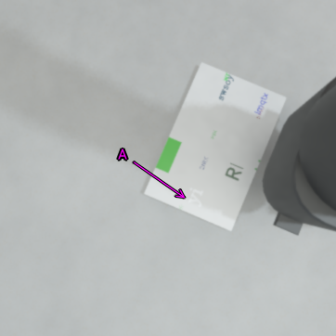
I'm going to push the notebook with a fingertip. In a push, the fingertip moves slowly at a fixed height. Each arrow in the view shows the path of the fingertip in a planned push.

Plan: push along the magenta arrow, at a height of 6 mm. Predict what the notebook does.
It slides, and turns counterclockwise by about 25° (seen from above).

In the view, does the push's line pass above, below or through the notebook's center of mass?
Below it

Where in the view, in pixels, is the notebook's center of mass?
(215, 146)

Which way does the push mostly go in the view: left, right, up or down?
right

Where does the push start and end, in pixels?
From (133, 162) to (184, 197)
